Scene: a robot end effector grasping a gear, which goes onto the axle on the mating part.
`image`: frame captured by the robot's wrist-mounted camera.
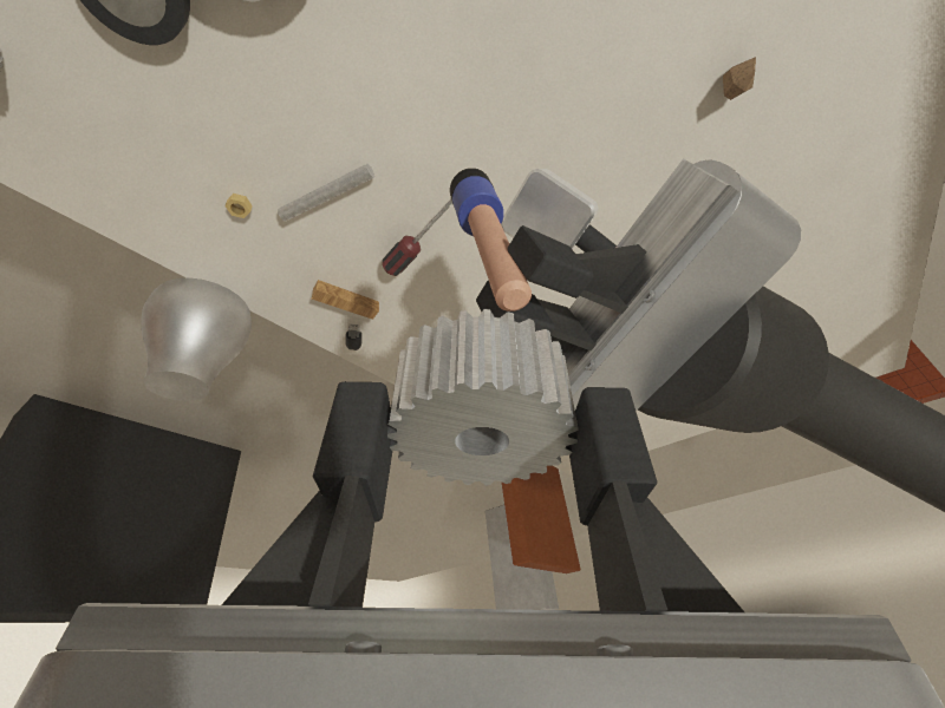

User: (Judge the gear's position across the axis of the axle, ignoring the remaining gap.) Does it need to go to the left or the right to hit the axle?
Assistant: right
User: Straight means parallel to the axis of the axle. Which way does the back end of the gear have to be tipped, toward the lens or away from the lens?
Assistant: Toward the lens
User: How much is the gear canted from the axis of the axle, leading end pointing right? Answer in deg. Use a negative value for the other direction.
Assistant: 10
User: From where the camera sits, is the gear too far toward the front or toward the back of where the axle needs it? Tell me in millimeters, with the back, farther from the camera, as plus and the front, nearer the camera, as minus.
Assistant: -6.0 mm
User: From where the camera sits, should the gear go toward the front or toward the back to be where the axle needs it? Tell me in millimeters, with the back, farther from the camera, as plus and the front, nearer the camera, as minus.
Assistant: +6.0 mm
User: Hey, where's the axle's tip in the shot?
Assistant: (515, 299)
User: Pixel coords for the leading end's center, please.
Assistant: (481, 371)
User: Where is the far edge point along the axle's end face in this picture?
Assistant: (517, 308)
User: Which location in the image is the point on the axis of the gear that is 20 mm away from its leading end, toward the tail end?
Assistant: (482, 440)
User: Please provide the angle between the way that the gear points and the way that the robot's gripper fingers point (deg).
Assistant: 0°
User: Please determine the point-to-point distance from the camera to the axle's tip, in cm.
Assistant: 13.8 cm
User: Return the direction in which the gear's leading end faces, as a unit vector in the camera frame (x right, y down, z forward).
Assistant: [0.01, -0.73, 0.68]
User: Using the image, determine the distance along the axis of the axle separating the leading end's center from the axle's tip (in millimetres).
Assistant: 32.3 mm
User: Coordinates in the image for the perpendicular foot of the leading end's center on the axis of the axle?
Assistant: (543, 369)
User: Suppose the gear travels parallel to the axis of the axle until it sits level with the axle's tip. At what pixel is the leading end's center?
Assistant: (463, 300)
